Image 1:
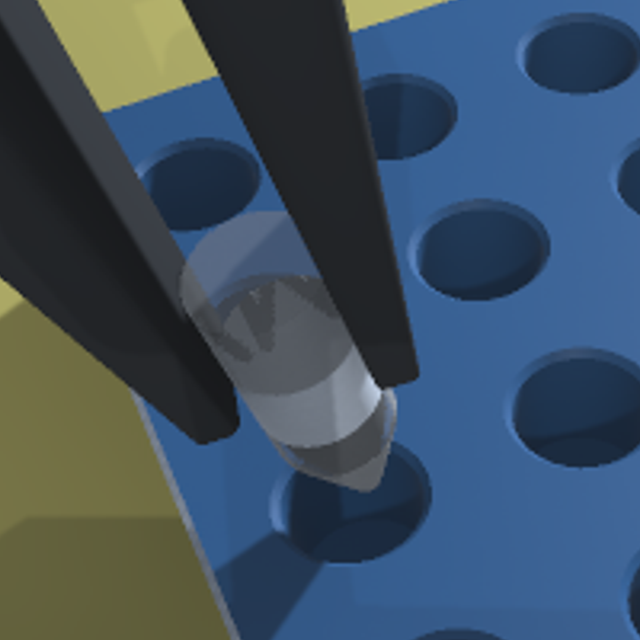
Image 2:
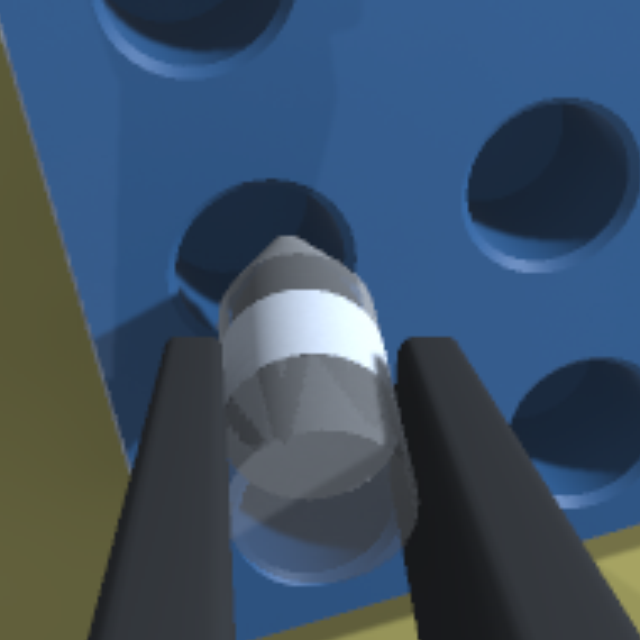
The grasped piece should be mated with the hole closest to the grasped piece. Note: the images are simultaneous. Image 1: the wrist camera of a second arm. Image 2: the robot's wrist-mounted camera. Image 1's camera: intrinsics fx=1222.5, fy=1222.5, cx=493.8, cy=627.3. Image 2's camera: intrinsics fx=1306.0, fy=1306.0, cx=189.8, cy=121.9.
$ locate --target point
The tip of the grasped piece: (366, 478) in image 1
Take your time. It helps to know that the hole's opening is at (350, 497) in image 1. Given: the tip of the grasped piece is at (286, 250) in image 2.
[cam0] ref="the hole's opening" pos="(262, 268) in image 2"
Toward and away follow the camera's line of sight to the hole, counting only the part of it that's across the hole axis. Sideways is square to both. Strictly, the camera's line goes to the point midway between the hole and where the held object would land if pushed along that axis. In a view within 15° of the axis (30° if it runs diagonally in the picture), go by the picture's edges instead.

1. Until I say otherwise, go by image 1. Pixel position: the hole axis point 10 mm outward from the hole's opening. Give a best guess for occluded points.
(339, 452)

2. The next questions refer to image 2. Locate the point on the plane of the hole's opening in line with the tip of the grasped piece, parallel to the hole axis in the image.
(285, 248)

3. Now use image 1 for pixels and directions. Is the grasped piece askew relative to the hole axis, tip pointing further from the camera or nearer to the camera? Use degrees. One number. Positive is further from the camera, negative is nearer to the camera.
4

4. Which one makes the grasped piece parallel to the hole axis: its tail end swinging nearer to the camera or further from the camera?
Further

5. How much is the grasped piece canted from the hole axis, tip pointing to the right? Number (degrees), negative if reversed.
9

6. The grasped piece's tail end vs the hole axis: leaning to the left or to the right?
Left

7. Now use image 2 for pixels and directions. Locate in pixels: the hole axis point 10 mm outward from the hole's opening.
(281, 308)

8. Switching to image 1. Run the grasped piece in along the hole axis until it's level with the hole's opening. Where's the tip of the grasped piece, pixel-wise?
(367, 480)

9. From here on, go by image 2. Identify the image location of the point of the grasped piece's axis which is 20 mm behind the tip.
(300, 349)

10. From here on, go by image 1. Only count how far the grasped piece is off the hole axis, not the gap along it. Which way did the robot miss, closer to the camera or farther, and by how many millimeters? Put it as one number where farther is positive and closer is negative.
+2.3 mm

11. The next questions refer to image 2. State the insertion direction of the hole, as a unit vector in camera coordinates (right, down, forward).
[-0.16, -0.34, 0.93]

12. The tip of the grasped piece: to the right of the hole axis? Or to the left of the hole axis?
Right

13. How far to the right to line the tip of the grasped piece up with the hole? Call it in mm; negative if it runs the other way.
-3.4
